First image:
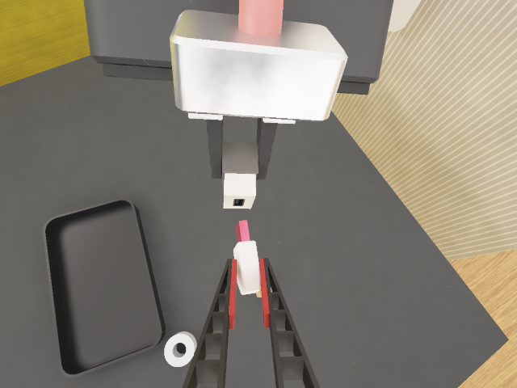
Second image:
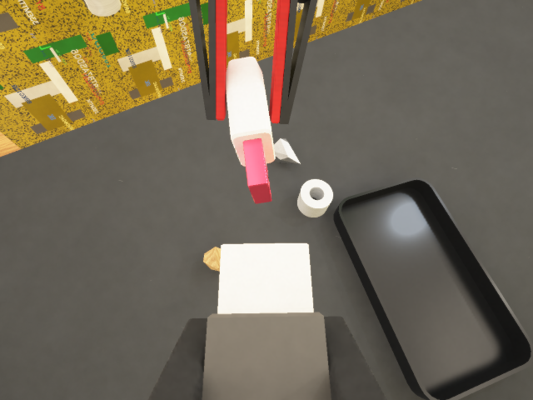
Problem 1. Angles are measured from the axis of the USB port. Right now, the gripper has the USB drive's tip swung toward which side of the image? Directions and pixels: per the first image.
Left

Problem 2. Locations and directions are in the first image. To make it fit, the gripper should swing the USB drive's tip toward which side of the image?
Right

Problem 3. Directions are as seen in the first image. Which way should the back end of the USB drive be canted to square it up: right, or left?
It should be canted left.

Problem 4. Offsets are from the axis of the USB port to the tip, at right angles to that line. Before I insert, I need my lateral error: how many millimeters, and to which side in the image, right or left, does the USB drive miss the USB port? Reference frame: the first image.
1 mm, right

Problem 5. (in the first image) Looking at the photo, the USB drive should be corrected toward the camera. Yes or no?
No

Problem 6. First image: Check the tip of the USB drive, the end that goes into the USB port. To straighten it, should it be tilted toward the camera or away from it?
Toward the camera

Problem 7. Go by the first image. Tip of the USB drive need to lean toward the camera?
Yes

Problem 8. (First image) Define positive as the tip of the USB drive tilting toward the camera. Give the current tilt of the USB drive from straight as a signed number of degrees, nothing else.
-4
